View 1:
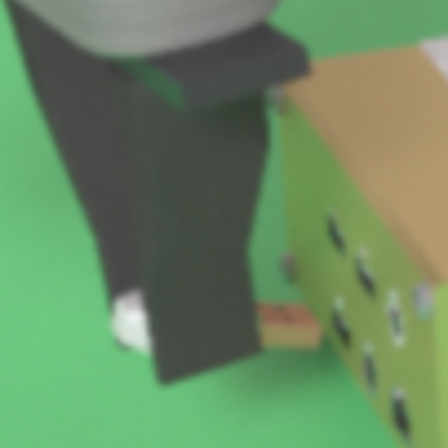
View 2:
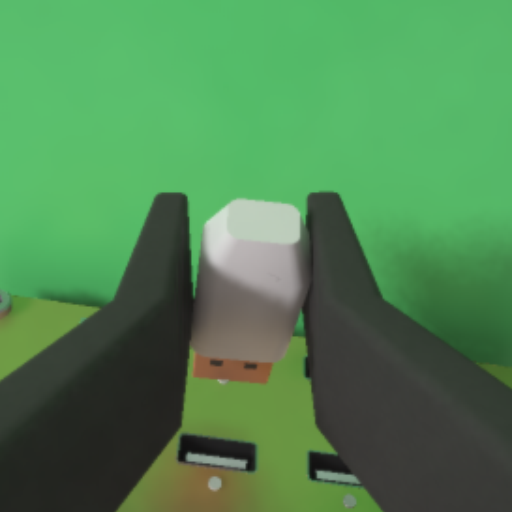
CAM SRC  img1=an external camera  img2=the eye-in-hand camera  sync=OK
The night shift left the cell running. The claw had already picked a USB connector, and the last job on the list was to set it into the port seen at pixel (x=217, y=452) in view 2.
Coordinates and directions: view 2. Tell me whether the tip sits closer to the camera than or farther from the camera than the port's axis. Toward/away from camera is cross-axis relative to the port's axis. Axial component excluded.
farther
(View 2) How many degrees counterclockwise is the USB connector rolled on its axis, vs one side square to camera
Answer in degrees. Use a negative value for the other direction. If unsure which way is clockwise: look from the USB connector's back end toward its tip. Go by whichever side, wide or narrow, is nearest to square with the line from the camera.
+9
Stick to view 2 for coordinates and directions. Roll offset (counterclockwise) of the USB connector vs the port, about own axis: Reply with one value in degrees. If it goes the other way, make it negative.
+2
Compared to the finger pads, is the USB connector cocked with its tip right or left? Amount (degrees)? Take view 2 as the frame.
left, 7°
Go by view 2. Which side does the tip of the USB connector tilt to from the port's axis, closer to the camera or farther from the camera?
farther
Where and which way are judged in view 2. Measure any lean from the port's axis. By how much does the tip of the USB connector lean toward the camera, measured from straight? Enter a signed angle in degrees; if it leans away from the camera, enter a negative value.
-12°
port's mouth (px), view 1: (365, 277)
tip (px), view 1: (311, 325)
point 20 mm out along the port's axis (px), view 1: (263, 294)
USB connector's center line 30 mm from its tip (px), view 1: (159, 321)
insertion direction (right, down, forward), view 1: [0.96, -0.13, 0.23]
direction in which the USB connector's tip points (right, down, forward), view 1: [0.95, 0.06, 0.31]
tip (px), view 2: (230, 368)
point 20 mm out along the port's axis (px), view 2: (236, 373)
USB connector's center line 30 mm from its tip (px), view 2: (255, 259)
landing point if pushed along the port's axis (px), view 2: (220, 409)
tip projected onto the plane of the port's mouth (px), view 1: (367, 316)
